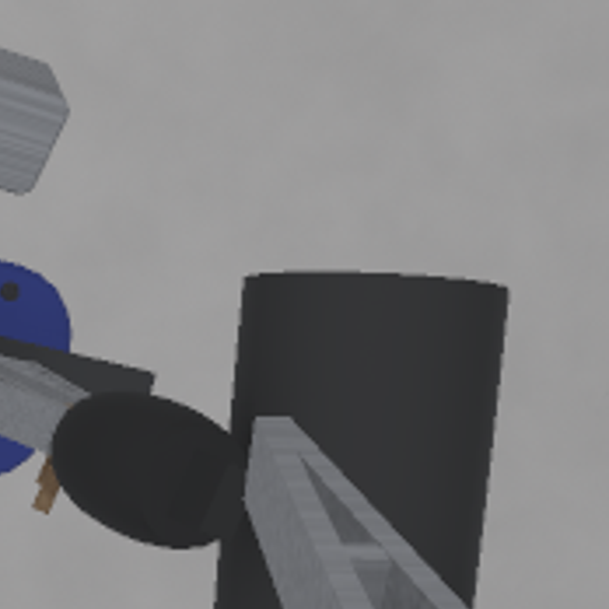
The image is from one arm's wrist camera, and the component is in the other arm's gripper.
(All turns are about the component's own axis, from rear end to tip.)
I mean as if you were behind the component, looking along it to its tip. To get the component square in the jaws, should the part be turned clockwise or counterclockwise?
Clockwise
